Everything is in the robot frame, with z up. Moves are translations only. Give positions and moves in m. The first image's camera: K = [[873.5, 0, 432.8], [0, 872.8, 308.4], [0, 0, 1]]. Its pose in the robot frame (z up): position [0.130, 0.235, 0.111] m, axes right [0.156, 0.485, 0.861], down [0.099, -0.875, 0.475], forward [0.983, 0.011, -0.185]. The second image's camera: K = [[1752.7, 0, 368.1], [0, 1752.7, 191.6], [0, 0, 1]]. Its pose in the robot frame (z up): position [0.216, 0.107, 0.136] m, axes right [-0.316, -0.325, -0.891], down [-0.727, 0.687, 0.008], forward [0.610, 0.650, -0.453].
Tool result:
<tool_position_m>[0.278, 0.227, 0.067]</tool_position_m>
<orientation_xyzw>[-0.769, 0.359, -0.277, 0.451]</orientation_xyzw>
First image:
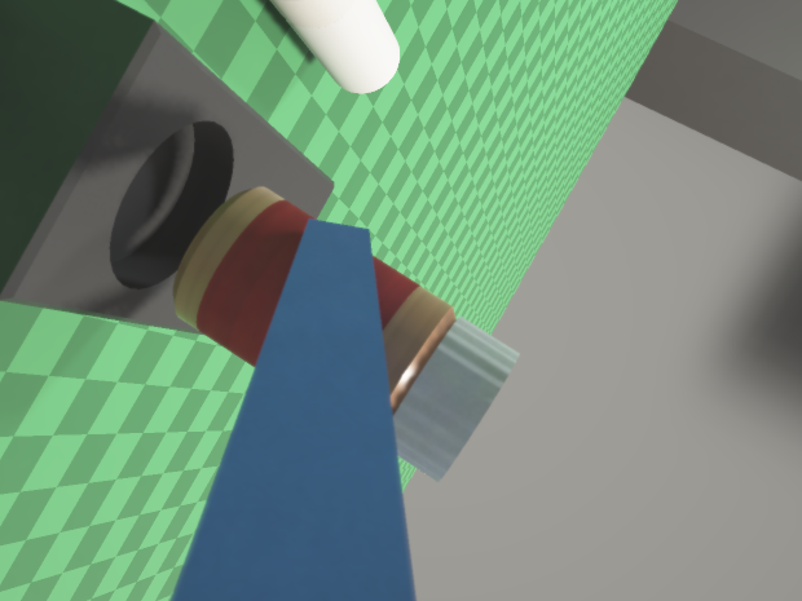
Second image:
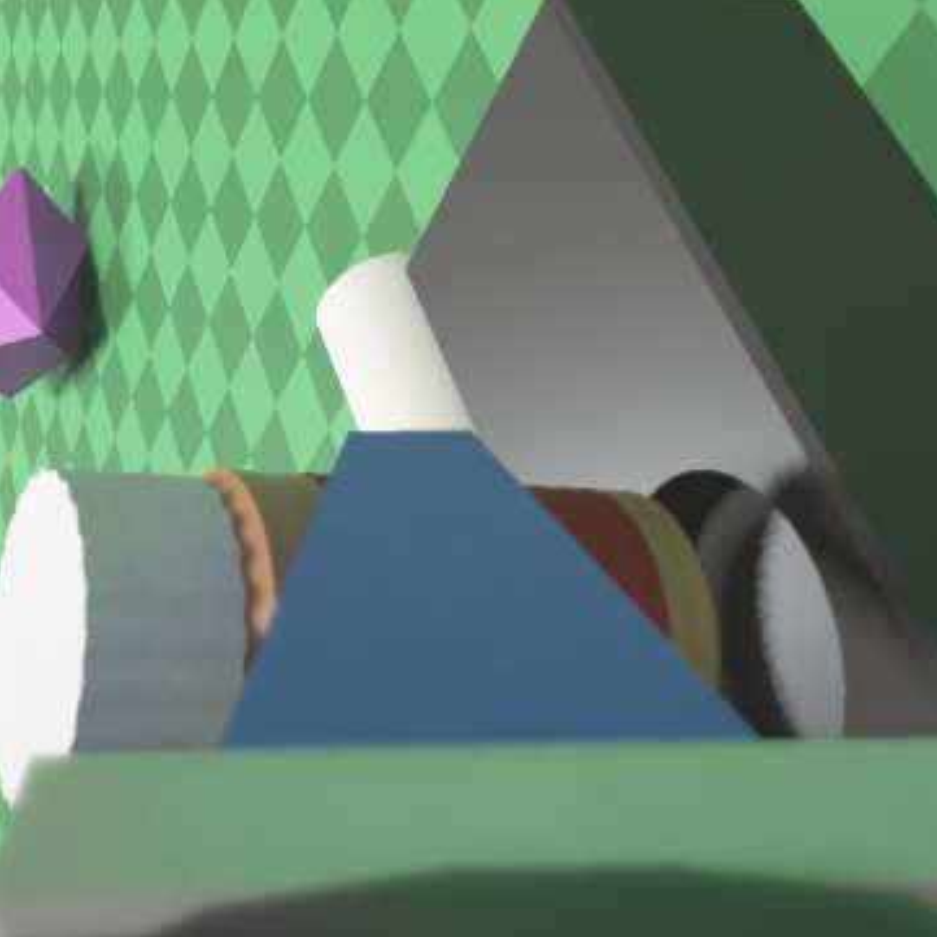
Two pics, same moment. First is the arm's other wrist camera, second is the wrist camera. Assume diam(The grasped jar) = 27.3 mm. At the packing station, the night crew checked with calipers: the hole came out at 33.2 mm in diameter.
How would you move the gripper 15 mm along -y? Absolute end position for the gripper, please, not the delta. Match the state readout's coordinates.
[0.278, 0.212, 0.067]
